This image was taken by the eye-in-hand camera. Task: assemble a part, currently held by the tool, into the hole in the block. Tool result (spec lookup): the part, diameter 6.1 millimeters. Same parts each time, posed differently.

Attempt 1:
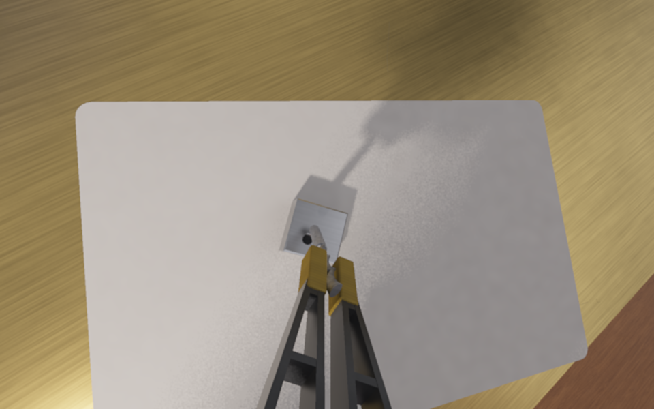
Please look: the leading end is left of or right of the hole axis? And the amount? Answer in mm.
1.2 mm right
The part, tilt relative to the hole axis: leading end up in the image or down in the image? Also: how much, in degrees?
17.9° up
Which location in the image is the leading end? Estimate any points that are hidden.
x=314, y=229
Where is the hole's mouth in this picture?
x=307, y=239

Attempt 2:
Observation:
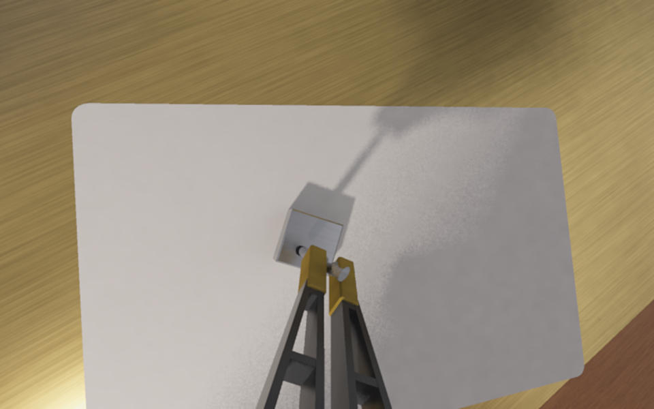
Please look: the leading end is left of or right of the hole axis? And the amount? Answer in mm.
0.1 mm right
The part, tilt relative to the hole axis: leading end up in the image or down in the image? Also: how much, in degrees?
1.0° up
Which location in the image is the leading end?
x=303, y=251
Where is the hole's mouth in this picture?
x=300, y=250

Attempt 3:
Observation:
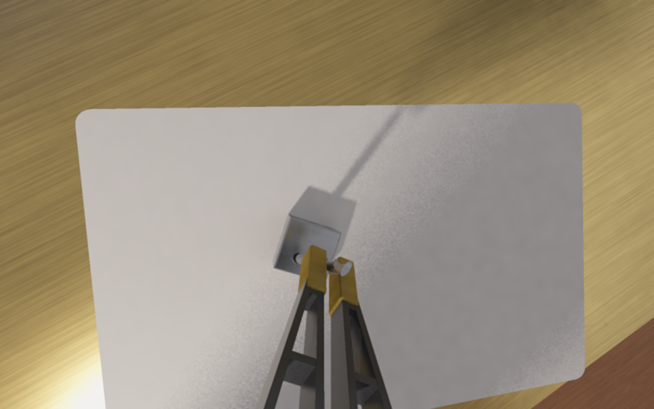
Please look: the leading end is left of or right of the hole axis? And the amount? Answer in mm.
0.2 mm right
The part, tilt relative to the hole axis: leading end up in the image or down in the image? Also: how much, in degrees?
9.5° down
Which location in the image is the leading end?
x=300, y=258
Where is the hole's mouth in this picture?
x=298, y=258

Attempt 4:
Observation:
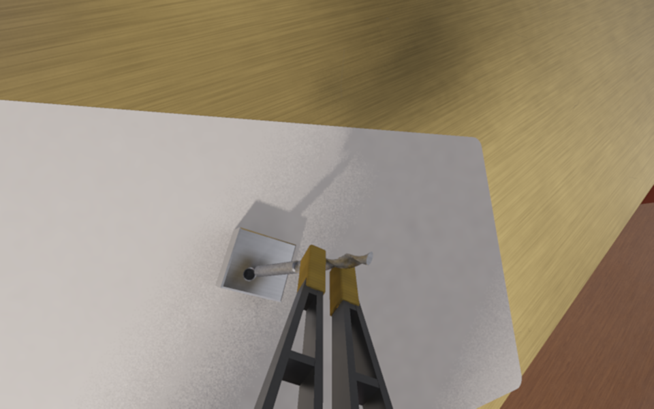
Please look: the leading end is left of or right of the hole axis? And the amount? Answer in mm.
3.8 mm right
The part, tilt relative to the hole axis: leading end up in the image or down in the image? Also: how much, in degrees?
4.5° down
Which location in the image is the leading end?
x=258, y=271
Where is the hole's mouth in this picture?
x=249, y=274

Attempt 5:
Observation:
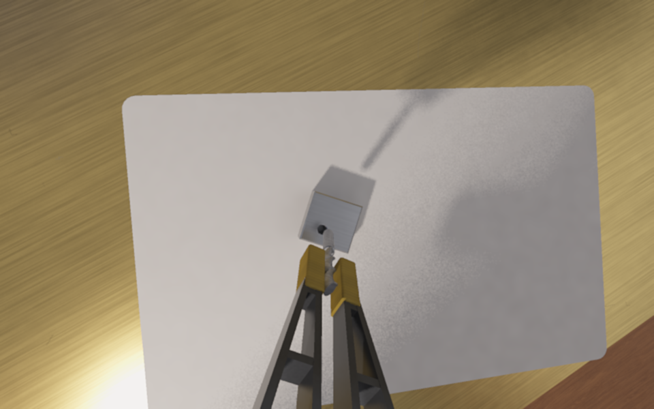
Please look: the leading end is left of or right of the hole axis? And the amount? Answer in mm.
0.3 mm right
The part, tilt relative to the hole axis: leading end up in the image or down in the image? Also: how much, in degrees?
8.0° up
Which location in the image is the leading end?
x=328, y=233
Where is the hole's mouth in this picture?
x=322, y=229
